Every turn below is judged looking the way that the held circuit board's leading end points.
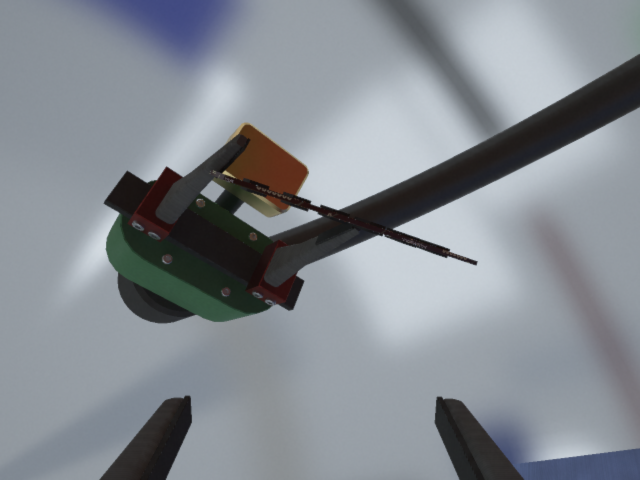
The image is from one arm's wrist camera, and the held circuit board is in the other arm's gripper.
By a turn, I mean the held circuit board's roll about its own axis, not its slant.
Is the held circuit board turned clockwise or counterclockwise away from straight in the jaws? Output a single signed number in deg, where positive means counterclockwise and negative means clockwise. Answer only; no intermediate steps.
-16
